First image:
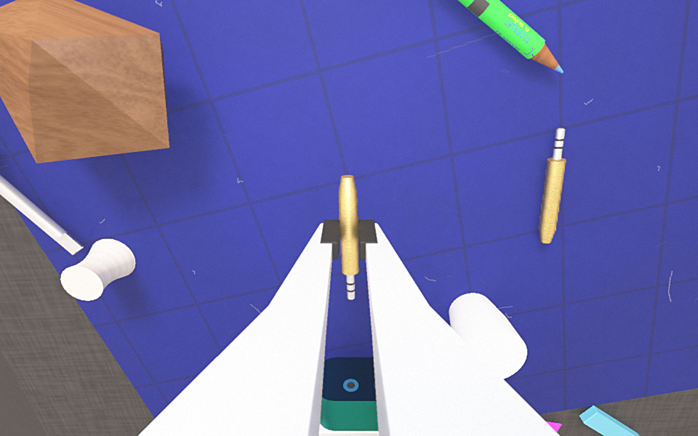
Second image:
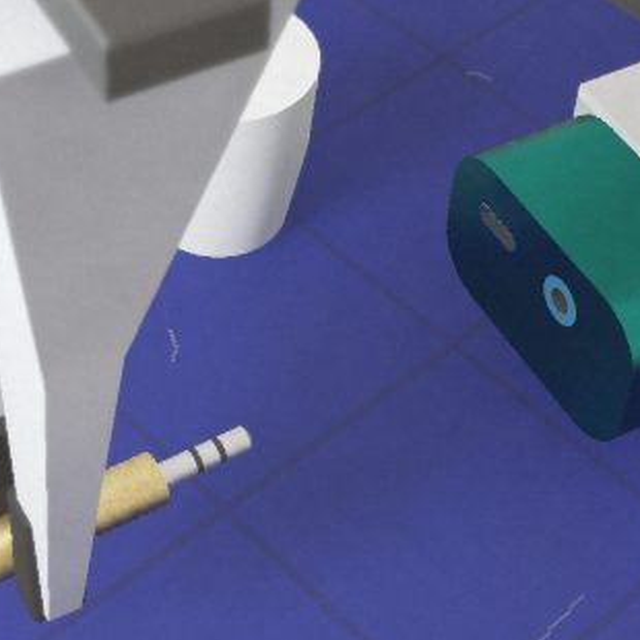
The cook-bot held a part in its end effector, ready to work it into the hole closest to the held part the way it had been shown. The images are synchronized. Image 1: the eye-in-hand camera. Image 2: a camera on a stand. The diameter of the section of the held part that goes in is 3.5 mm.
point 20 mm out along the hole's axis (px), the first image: (351, 354)
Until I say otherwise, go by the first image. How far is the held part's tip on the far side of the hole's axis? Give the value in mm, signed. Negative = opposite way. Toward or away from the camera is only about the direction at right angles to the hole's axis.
2.3
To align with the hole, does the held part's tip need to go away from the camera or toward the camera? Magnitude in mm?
toward, 2.3 mm
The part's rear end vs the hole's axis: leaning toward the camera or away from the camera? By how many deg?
away, 1.9 degrees
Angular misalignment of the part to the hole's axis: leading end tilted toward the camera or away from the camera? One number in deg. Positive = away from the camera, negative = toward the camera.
-1.9
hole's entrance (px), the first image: (350, 385)
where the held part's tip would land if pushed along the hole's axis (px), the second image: (557, 311)
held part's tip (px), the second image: (248, 436)
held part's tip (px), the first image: (351, 298)
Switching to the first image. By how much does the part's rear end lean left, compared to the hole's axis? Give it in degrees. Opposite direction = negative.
1.6
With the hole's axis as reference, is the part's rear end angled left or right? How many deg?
left, 1.6 degrees
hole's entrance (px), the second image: (559, 300)
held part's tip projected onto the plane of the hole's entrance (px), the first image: (350, 381)
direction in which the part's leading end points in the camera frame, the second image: [0.88, -0.36, 0.31]
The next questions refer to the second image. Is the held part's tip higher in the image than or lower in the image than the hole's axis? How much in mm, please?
lower, 1.3 mm
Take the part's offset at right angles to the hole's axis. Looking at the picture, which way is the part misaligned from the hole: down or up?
Down
